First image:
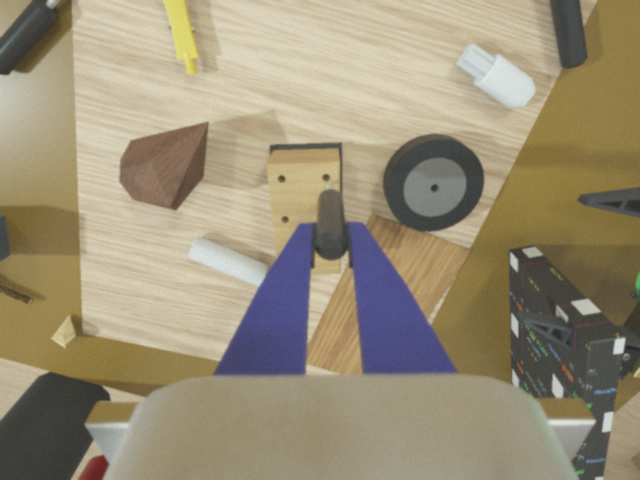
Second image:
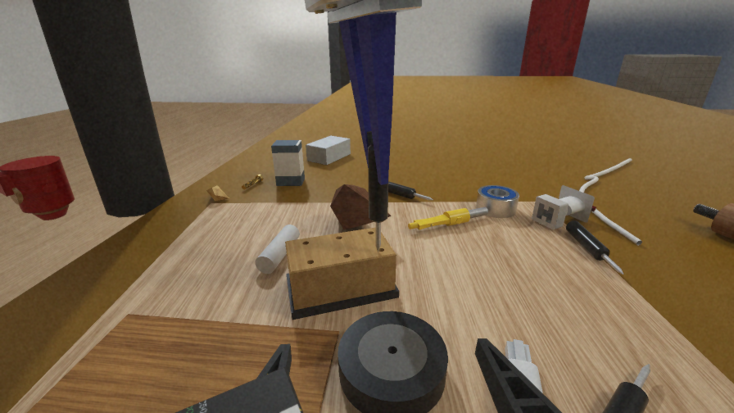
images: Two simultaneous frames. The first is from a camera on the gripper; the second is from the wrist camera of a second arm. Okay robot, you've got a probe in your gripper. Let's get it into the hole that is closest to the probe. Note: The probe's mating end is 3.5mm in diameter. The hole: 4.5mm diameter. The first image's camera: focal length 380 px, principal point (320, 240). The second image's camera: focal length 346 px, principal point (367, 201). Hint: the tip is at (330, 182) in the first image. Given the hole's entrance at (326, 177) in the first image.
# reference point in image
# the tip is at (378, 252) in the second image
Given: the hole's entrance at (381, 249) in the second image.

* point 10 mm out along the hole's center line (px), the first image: (326, 183)
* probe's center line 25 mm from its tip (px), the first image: (330, 199)
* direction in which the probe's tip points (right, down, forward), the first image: [0.02, -0.46, 0.89]
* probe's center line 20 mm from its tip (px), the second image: (378, 226)
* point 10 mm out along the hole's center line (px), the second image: (381, 237)
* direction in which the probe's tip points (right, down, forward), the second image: [0.01, 0.90, 0.43]
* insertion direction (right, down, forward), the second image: [0.01, 0.90, 0.43]
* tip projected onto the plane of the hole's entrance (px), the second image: (378, 252)
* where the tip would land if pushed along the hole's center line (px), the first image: (330, 182)

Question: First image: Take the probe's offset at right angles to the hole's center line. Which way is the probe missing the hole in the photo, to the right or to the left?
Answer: It's missing it to the right.

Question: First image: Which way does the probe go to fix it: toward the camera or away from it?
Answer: Toward the camera, 2.8 mm.

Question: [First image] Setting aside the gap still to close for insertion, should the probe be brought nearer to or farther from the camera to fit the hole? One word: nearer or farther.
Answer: nearer

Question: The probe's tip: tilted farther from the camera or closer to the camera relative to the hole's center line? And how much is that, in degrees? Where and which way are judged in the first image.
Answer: 0.0 deg
